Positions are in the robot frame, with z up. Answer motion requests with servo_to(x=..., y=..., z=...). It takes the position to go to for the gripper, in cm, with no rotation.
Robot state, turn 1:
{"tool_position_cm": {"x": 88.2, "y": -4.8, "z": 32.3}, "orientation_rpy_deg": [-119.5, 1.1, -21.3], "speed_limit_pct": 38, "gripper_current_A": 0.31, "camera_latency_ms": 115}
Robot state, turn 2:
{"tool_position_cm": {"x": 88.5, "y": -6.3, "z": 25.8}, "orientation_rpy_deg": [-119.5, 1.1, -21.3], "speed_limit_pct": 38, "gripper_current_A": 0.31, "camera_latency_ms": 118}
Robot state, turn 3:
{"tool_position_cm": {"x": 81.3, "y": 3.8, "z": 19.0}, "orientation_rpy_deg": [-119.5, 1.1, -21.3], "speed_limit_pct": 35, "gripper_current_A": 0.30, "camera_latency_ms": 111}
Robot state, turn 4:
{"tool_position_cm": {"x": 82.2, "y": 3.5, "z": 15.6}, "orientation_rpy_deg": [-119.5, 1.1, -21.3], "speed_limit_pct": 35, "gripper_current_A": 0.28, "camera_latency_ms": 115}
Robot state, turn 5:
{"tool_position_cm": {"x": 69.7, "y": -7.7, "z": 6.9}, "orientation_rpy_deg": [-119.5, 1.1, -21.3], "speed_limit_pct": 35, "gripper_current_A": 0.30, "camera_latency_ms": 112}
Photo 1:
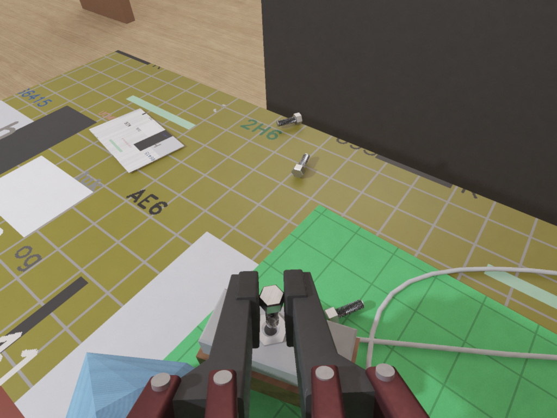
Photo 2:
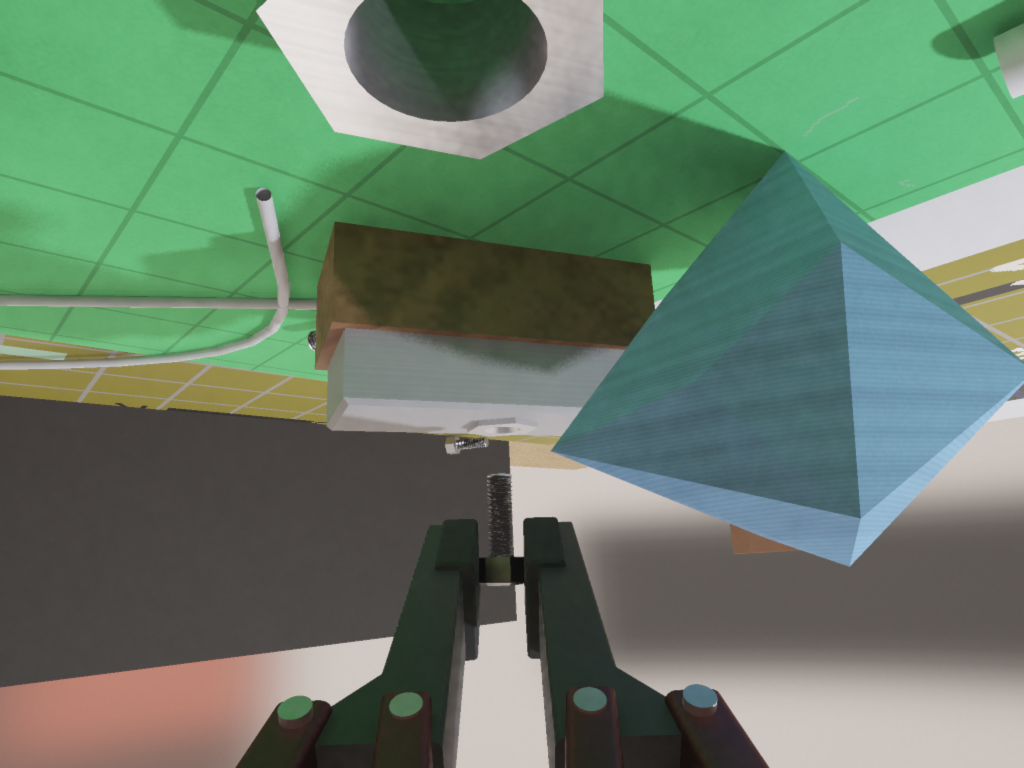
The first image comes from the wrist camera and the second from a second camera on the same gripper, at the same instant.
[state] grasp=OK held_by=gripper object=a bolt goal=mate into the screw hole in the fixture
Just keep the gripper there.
servo_to(x=69.7, y=-7.7, z=6.9)

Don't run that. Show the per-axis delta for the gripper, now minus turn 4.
{"x": -12.5, "y": -11.2, "z": -8.7}
